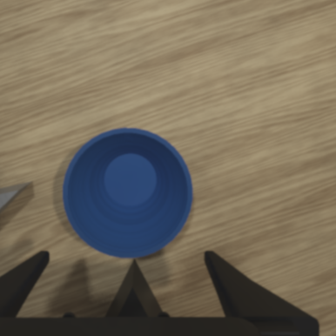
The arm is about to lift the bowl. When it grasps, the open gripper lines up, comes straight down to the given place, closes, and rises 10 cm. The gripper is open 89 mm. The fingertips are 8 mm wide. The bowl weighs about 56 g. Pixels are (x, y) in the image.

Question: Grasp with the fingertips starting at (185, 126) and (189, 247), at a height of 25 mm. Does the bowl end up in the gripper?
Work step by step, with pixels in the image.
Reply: Way in: clear.
The fingers overlap it by 14 mm from their tips.
They meet a corner or a slope.
That's too steep for friction to hold.
Answer: No.
